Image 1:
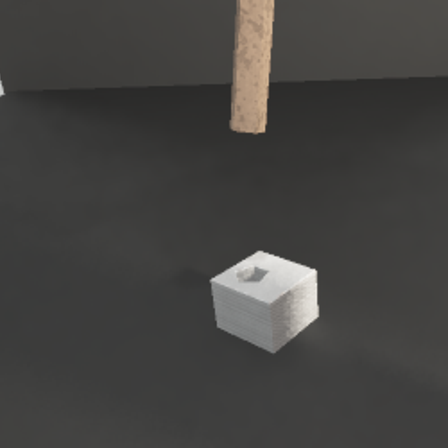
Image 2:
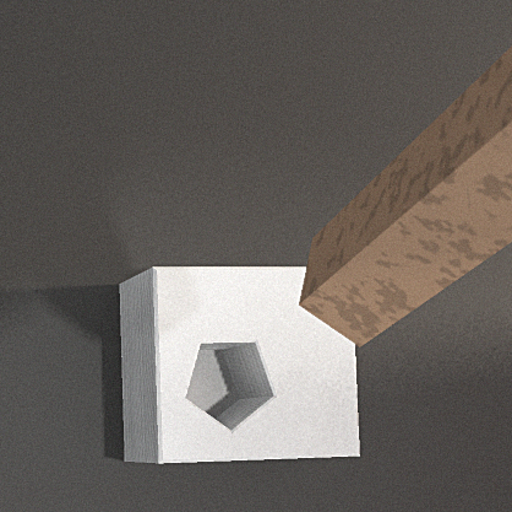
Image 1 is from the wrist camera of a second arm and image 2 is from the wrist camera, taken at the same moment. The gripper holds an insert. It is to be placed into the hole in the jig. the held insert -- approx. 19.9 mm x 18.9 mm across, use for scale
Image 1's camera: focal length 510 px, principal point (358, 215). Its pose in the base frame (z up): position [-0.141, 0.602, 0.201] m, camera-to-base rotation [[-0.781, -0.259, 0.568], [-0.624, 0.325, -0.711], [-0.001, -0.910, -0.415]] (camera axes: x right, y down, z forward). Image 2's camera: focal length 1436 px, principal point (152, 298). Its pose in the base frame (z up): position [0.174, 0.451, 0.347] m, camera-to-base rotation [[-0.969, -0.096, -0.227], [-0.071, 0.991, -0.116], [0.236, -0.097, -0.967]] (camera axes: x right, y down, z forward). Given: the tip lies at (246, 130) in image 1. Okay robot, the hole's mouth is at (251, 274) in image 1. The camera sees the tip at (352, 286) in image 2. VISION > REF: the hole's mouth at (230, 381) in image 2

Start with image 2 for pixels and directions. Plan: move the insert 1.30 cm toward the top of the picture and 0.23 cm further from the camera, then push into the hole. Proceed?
No. That move goes the wrong way. Swing the insert's rear end 11° toward the bottom of the picture and 3° nearer to the camera, pivoting on its tip. Move the insert 1.30 cm toward the bottom of the picture and 0.23 cm further from the camera. Then push it straight in.
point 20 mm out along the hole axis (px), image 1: (248, 245)
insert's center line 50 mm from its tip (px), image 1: (252, 38)
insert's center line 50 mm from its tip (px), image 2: (490, 174)
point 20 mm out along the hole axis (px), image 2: (257, 377)
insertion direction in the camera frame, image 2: [-0.24, 0.10, 0.97]
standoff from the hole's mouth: 8.76 cm
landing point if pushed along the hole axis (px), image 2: (208, 327)
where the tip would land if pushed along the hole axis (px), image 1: (259, 263)
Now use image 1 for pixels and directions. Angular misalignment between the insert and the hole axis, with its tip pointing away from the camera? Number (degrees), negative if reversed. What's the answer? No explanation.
-7
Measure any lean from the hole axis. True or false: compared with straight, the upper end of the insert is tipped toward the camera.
False
